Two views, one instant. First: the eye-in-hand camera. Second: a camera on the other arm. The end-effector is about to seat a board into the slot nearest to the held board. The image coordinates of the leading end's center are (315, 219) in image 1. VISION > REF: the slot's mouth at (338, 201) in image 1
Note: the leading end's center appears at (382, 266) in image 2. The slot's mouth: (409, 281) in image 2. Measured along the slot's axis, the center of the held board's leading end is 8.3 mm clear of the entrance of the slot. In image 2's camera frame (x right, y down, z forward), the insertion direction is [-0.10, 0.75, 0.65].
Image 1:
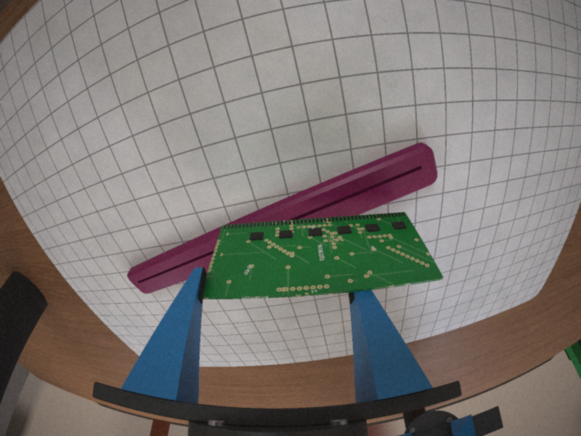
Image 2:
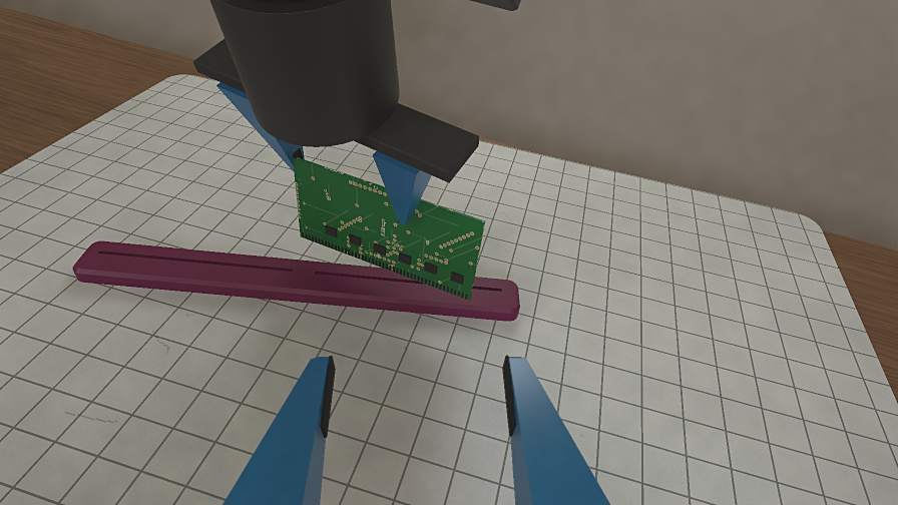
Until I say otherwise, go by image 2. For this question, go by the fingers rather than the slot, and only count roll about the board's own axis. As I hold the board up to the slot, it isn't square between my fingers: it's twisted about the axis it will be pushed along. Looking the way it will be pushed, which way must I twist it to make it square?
Clockwise
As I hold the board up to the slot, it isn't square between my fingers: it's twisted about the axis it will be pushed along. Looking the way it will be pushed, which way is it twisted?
Counterclockwise
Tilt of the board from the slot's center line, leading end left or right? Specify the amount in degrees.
0°
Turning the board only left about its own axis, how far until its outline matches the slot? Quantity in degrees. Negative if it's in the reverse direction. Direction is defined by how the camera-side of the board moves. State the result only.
-21
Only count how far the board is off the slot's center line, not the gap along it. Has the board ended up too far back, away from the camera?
Yes
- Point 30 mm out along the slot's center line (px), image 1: (349, 235)
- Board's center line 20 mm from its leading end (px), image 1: (319, 244)
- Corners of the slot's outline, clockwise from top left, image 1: (260, 231), (417, 166), (418, 170), (262, 233)
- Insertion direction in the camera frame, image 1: [-0.01, -0.56, 0.83]
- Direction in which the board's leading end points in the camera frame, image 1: [-0.01, -0.56, 0.83]
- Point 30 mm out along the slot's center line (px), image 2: (412, 237)
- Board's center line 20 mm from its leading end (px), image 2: (383, 237)
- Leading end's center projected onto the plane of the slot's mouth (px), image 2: (381, 278)
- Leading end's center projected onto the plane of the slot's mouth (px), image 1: (314, 210)
